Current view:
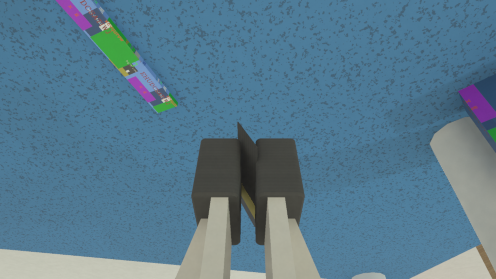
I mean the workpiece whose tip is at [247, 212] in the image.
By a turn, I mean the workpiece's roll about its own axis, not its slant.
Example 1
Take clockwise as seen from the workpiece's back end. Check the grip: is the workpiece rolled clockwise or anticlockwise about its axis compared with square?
anticlockwise

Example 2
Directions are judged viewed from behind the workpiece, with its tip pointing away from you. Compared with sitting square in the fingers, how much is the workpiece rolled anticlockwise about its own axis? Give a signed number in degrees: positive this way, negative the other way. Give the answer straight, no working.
24

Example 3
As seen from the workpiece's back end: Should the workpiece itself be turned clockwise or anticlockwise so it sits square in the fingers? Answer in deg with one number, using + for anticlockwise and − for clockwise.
-24

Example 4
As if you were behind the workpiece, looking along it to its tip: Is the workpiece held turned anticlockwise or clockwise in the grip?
anticlockwise
